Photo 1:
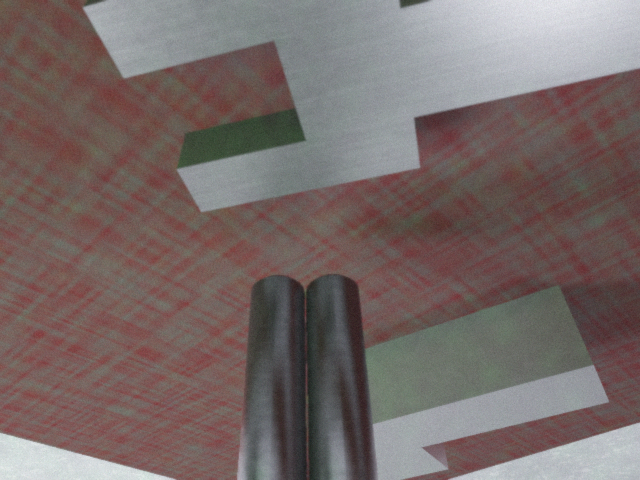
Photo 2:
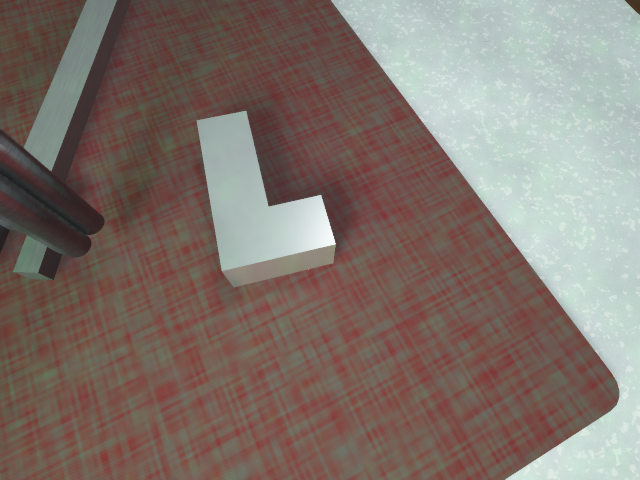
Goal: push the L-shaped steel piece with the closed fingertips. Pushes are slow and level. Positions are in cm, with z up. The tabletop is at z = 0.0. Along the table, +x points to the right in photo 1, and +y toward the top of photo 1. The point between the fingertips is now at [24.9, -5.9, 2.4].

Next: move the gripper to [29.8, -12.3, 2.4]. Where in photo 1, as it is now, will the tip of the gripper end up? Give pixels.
[459, 407]

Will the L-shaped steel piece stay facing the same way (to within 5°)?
No.

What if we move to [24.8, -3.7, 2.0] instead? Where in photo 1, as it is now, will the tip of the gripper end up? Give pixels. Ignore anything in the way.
[297, 218]

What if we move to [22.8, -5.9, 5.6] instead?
[202, 432]
